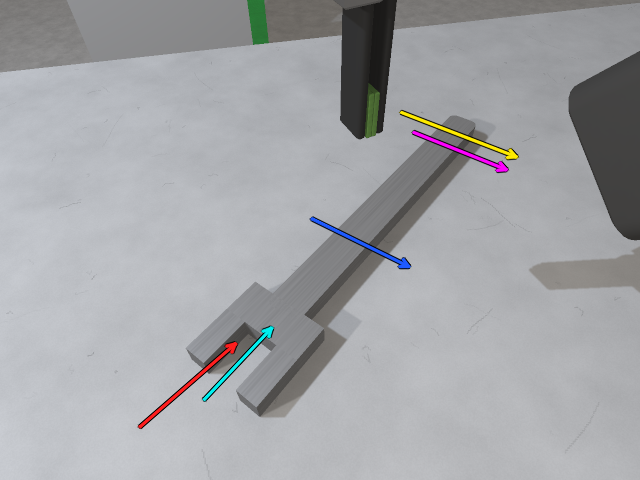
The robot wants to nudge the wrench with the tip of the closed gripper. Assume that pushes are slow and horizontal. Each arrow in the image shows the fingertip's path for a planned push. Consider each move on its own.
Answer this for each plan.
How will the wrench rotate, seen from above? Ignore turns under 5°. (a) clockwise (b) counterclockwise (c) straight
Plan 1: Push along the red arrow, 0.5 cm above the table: c
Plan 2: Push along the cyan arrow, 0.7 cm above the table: c
